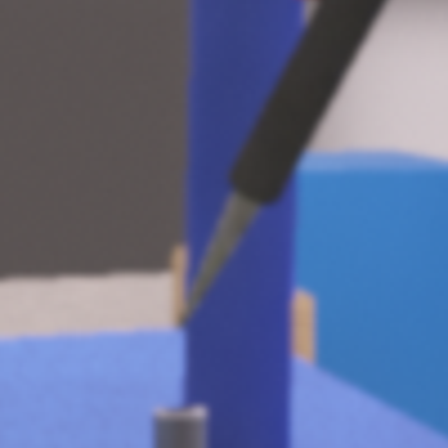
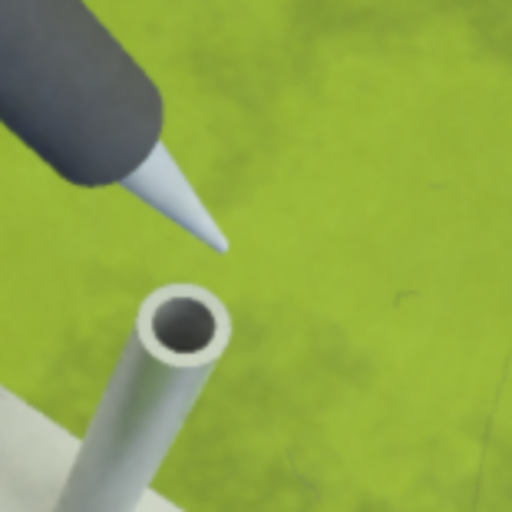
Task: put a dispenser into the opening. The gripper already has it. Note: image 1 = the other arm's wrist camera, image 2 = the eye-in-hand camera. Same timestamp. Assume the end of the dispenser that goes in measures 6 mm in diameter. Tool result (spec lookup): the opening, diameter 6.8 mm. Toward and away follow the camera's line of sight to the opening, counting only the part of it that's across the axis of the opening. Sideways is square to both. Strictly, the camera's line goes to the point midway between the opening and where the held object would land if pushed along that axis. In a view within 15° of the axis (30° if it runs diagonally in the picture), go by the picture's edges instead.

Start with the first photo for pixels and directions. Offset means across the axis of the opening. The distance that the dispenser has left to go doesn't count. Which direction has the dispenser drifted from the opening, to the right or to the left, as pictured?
It has drifted to the left.
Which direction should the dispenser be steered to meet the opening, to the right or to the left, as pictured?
It should be steered to the right.
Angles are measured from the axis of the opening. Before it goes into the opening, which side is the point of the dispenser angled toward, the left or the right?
It's angled toward the left.
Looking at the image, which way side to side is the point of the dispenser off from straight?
Left
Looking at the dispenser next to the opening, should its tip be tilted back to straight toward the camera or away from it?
Its tip should be tilted back toward the camera.
